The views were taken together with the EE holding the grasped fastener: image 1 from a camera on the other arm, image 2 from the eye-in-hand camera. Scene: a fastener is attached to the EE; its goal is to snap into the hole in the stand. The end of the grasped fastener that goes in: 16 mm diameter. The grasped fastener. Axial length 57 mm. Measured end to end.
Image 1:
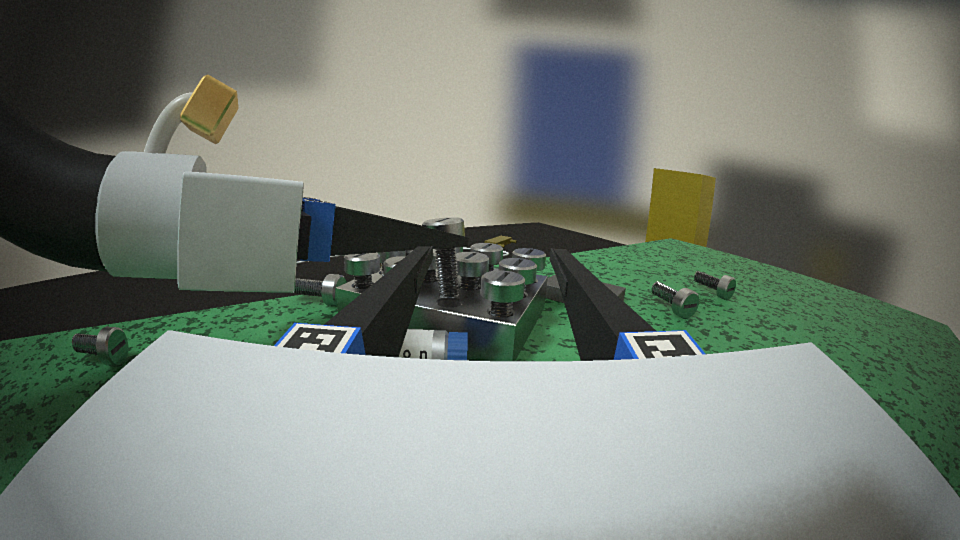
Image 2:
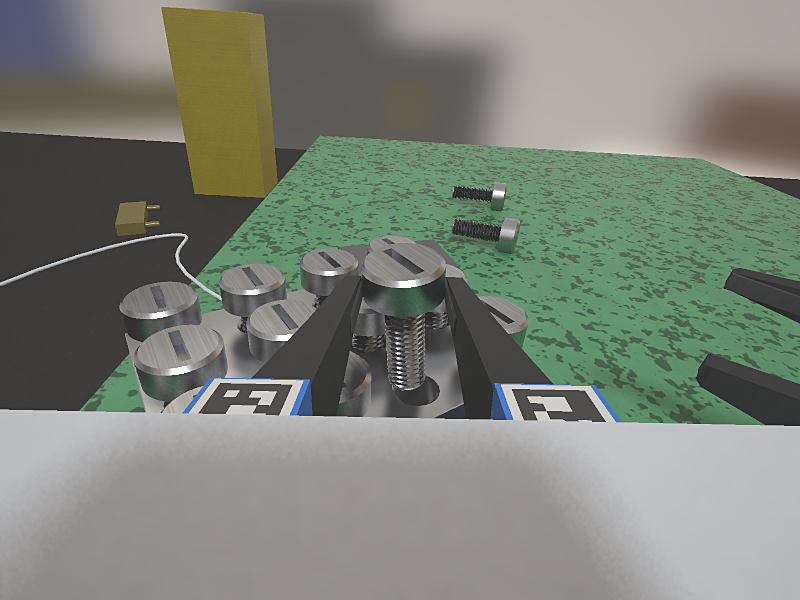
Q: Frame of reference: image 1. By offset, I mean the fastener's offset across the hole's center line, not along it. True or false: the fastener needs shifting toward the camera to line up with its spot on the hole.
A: True

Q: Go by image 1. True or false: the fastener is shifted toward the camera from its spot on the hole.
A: False

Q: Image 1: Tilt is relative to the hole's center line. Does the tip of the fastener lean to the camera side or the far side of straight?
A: It leans to the camera side, by 2°.

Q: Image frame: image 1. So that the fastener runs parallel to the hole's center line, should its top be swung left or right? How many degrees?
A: 6° right

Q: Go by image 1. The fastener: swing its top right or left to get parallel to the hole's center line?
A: Right
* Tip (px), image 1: [449, 295]
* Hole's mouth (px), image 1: [449, 302]
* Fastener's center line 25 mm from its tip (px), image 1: [446, 263]
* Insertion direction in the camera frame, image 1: [-0.05, 0.96, 0.28]
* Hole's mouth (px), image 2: [415, 388]
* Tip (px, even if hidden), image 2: [406, 378]
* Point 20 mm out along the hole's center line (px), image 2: [419, 351]
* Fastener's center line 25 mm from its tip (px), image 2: [405, 332]
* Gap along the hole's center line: 0.4 cm
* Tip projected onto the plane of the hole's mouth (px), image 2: [406, 384]
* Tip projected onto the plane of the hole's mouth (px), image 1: [449, 299]
